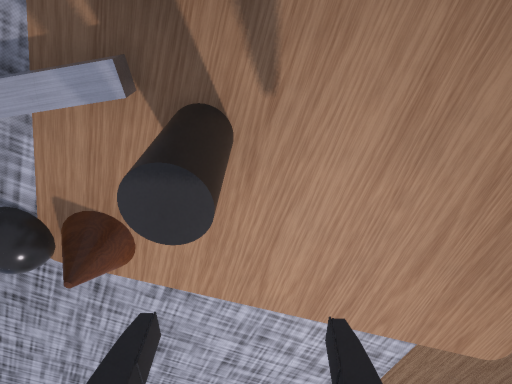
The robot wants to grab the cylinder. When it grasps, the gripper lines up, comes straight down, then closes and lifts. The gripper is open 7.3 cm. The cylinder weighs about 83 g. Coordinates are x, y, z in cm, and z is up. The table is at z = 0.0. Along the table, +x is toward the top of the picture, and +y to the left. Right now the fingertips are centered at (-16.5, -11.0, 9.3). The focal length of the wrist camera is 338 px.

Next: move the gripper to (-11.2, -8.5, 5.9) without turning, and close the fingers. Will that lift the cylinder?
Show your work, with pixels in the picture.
Open fingertips: (107, 177) and (270, 179)
Their height above the table: 5.9 cm
Way in: clear.
The fingers overlap it by 2.1 cm from their tips.
Width at the pads: 3.8 cm
Once gripped, the pads press on it head-on.
Weight: about 83 g
Center of mass: (187, 163), 0.2 cm horizontally from the middle of where it's gripped
The pads can hold that.
Answer: Yes
